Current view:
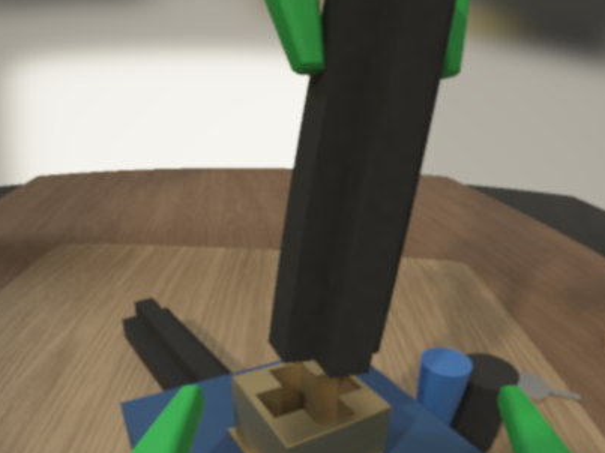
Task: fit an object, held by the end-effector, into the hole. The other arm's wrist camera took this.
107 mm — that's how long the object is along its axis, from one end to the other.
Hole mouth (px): (309, 391)
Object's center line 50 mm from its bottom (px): (356, 177)
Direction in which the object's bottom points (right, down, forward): [-0.18, 0.91, 0.38]
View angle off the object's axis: 62°
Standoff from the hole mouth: 14 mm
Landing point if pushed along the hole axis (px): (321, 387)

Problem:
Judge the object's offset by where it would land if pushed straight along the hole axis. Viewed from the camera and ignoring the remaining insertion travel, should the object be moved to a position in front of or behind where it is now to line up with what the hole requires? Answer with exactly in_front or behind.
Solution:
in_front

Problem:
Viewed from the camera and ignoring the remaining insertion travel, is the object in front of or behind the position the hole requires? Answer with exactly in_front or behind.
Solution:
behind

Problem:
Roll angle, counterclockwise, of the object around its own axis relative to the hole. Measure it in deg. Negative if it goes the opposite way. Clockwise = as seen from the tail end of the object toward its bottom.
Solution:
-7

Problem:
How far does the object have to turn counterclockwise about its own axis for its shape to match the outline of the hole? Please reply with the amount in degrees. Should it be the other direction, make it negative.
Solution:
7

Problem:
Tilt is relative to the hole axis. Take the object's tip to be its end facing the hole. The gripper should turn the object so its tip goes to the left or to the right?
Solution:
So the tip goes to the right.

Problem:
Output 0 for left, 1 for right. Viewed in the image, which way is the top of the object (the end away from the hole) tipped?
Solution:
1

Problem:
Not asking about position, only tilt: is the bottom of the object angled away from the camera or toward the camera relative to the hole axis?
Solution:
Toward

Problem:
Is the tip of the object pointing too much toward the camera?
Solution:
Yes

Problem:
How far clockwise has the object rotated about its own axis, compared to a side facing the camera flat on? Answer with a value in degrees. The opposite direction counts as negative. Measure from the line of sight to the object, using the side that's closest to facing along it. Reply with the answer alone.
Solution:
-31
